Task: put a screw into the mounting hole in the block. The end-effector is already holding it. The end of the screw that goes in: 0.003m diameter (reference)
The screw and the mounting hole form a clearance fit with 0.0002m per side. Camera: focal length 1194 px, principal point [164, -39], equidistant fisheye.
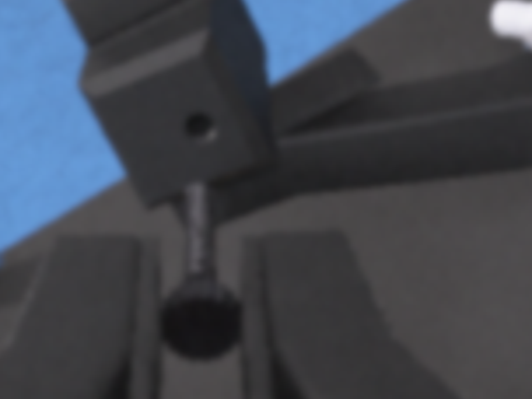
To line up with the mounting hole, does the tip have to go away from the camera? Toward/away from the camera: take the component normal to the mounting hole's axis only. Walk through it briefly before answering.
Tip at [199, 194], mounting hole at [199, 127]
Gap along the axis ≈ 22.3 mm
Pushed straight in, it lands at [204, 104]
Its miss has a component of 23.2 px towards the camera
Scale that way ≈ 7.38 px/mm
Offset = 23.2 / 7.38 = 3.1 mm
Final answer: yes
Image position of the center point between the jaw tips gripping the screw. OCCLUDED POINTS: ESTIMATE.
[200, 294]
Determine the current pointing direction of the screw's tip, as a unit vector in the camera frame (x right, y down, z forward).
[0.02, -0.29, 0.96]
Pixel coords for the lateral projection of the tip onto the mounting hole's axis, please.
[194, 220]
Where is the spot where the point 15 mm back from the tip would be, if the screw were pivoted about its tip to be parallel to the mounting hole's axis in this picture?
[194, 272]
